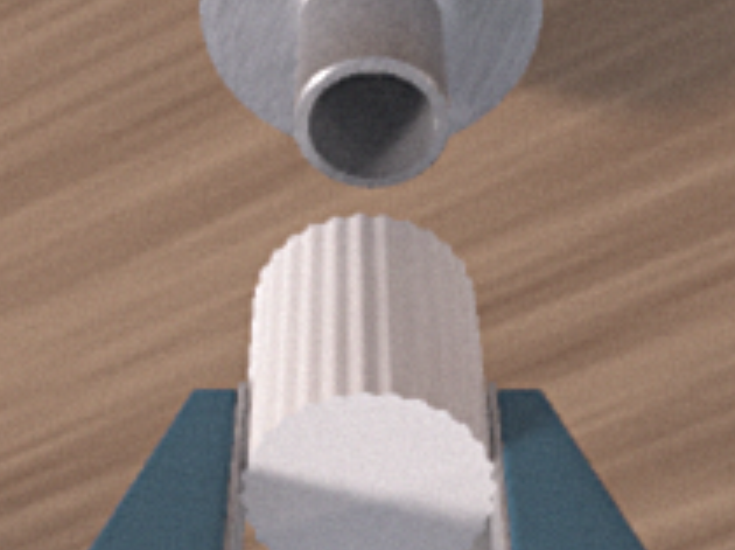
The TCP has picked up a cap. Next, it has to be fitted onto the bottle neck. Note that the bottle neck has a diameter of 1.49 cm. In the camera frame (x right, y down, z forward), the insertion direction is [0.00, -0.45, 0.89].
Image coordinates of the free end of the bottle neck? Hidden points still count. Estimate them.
[372, 125]
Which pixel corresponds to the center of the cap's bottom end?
[364, 305]
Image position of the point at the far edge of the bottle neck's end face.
[372, 190]
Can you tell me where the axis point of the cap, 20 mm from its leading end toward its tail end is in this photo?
[367, 457]
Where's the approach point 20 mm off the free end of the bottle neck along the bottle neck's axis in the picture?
[373, 263]
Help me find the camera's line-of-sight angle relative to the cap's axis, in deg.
38.4°
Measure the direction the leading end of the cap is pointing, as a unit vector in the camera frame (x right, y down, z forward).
[-0.01, -0.41, 0.91]
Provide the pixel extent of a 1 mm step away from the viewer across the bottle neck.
8.9
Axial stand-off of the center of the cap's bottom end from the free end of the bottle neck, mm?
6 mm
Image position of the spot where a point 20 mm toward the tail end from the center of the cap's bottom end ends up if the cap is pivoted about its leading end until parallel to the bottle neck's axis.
[364, 464]
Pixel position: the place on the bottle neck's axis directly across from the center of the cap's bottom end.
[372, 162]
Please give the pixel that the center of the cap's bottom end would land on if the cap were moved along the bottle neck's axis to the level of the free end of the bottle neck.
[364, 265]
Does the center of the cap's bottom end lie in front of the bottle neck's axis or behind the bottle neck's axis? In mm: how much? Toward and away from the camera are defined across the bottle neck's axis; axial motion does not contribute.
Behind, 17 mm
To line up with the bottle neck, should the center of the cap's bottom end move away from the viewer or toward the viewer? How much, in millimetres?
Toward, 17 mm
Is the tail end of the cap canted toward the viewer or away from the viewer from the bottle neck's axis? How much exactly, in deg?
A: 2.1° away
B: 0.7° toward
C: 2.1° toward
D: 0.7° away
C
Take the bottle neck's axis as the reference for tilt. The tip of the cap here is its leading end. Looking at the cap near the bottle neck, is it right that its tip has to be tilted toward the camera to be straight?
Yes
